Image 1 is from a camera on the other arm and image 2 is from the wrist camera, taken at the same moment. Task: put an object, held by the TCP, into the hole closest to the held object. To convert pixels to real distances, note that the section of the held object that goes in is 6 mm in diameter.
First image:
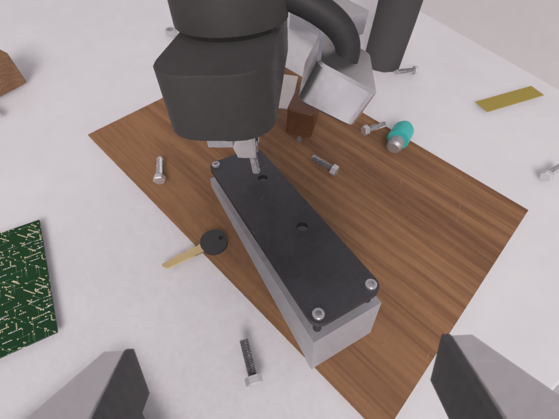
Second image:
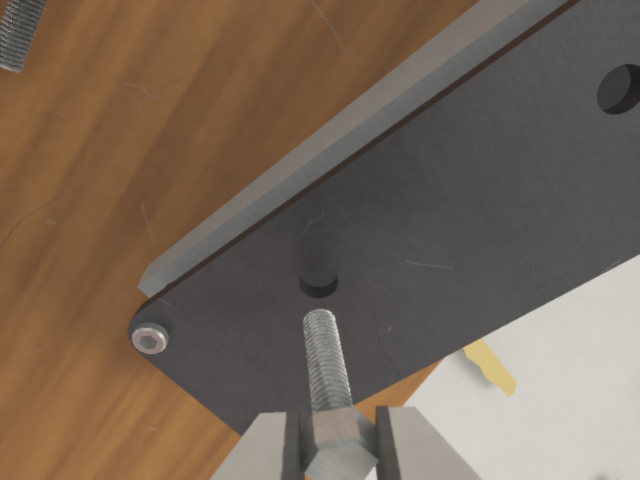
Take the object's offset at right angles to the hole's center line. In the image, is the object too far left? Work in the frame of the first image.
Yes
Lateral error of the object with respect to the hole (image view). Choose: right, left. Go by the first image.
Left
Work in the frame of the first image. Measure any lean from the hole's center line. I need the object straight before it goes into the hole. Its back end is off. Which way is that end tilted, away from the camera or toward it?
Toward the camera.
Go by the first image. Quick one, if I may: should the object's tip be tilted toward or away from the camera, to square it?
Toward
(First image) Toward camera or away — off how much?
0.9 mm away from the camera.
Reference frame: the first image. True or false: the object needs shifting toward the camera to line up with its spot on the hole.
True
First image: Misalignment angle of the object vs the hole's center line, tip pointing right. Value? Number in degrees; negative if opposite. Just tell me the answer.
4
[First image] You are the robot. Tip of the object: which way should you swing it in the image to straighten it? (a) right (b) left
b
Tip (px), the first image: (256, 171)
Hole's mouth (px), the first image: (262, 178)
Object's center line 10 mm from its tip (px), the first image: (254, 161)
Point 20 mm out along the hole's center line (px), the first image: (260, 157)
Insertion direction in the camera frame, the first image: [0.05, 0.69, 0.72]
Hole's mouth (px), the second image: (318, 282)
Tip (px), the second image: (319, 320)
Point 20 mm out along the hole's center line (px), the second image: (318, 356)
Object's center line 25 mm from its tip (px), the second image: (338, 449)
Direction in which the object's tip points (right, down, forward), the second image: [-0.11, -0.49, 0.87]
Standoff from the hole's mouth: 6.4 mm
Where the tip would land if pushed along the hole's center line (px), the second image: (319, 300)
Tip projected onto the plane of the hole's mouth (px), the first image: (257, 177)
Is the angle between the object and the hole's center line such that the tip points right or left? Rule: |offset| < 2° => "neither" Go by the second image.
Left
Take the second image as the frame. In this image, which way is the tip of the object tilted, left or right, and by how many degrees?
Left, 6 degrees
